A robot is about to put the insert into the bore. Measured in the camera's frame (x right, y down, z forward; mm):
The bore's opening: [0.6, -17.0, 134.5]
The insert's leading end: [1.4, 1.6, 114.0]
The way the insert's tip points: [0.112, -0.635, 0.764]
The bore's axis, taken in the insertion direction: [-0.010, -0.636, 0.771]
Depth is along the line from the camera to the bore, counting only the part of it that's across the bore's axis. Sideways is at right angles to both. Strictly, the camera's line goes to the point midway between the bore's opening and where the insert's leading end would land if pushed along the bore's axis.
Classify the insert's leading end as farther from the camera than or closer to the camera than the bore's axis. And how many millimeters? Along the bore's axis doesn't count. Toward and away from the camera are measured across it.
1.3 mm farther

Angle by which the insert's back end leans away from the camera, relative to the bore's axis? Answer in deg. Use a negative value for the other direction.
0

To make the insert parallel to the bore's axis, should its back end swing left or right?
right
